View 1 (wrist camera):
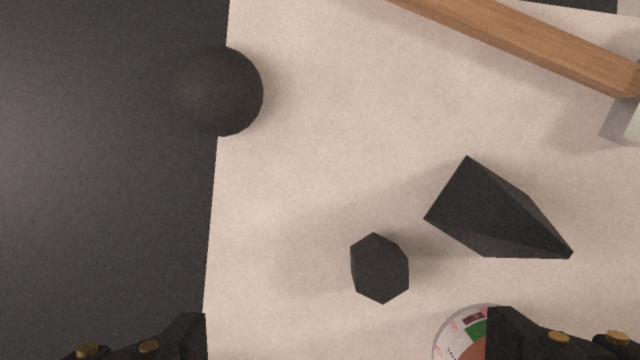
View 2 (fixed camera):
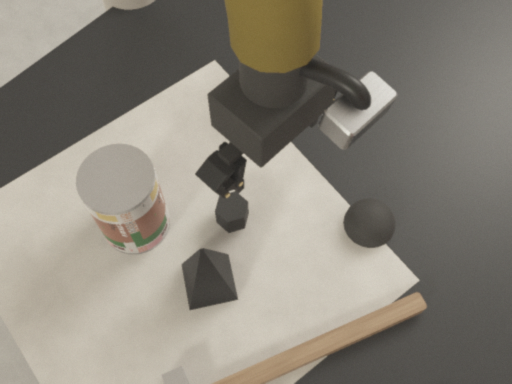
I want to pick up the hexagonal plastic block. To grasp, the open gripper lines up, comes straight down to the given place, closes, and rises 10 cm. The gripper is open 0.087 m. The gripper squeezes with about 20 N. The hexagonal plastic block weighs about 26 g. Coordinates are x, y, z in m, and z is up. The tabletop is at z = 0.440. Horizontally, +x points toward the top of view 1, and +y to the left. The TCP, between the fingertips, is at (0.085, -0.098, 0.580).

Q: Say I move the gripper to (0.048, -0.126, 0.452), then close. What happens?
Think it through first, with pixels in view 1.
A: Open fingertips: (306, 284) and (436, 282)
Their height above the table: 0.012 m
Way in: clear.
The fingers overlap it by 0.019 m from their tips.
Width at the pads: 0.032 m
Once gripped, the pads press on it head-on.
Weight: about 26 g
Center of mass: (377, 266), 0.011 m horizontally from the middle of where it's gripped
The pads can hold that.
Answer: It's held firmly, and lifts cleanly.

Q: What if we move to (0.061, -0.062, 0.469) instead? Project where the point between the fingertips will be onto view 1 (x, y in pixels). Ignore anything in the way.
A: (271, 275)

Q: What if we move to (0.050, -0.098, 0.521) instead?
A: (335, 338)

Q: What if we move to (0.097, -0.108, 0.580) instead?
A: (380, 302)

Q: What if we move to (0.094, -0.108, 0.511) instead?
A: (353, 243)

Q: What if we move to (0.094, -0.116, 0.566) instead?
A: (396, 292)
